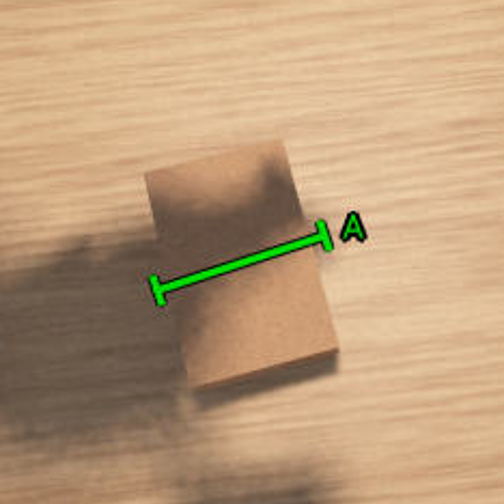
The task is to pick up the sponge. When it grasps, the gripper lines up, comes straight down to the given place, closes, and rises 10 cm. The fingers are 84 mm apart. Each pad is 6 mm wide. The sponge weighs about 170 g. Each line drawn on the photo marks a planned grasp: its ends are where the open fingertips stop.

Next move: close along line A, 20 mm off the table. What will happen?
It's held firmly, and lifts cleanly.
